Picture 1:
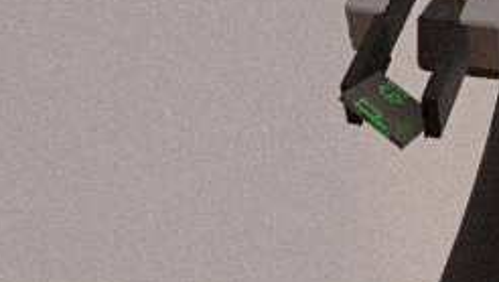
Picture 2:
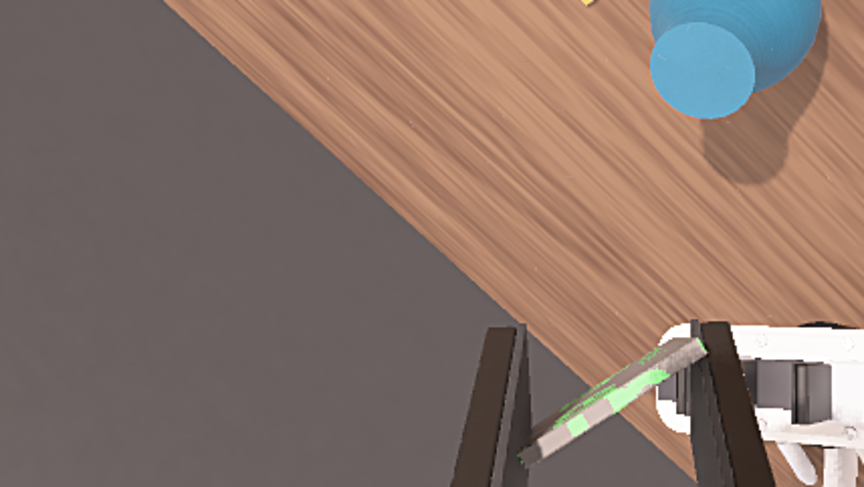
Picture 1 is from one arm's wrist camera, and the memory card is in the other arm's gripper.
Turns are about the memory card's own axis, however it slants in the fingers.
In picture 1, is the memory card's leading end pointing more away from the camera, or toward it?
Toward
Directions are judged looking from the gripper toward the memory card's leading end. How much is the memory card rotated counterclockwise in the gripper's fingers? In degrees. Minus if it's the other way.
30
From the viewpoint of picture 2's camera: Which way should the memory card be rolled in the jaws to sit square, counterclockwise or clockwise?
Clockwise
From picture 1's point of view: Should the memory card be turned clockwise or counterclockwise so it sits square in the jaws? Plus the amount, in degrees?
Counterclockwise, 30 degrees
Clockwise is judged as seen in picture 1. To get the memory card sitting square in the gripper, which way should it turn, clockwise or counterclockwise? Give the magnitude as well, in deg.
Counterclockwise, 30 degrees
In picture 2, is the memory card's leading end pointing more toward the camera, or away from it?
Away
